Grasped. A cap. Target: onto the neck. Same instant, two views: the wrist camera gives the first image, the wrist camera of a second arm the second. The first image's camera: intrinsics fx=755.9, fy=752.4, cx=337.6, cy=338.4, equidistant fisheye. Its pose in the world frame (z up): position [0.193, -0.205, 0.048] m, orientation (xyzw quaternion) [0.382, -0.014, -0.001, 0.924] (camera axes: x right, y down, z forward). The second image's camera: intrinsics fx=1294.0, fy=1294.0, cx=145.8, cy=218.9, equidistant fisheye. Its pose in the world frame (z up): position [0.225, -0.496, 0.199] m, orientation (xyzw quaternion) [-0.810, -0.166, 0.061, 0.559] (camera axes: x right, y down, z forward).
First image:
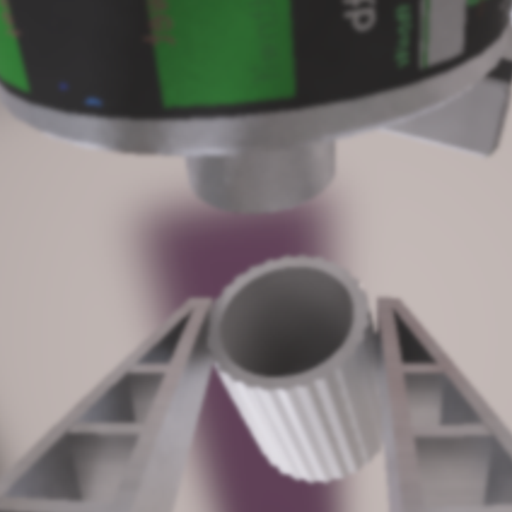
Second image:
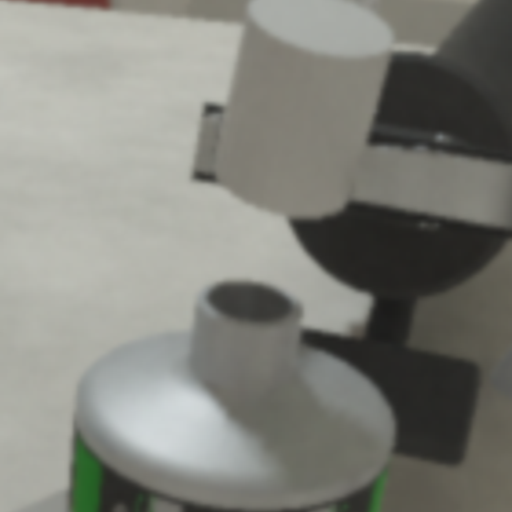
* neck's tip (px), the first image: (262, 172)
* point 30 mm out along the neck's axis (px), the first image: (279, 333)
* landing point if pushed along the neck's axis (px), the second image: (266, 294)
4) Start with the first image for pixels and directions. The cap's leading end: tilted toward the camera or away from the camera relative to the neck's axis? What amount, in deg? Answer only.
toward, 8°
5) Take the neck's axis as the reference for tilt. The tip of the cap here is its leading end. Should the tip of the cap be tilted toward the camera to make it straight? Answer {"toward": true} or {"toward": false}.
{"toward": false}
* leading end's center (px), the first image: (285, 319)
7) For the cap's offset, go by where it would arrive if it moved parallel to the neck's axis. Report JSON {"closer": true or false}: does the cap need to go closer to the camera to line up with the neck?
{"closer": false}
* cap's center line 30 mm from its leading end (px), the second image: (320, 25)
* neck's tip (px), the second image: (250, 301)
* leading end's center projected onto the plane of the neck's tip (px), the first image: (273, 191)
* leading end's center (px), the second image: (281, 178)
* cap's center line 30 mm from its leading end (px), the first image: (323, 417)
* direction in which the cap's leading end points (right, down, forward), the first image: [-0.17, -0.57, -0.80]
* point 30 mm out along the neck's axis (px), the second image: (270, 142)
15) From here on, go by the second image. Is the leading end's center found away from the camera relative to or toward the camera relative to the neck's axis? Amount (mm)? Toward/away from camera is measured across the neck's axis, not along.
away, 4.1 mm
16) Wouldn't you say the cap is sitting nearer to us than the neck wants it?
No
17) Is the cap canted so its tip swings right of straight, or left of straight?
Left
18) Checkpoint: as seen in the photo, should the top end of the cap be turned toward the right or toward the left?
left
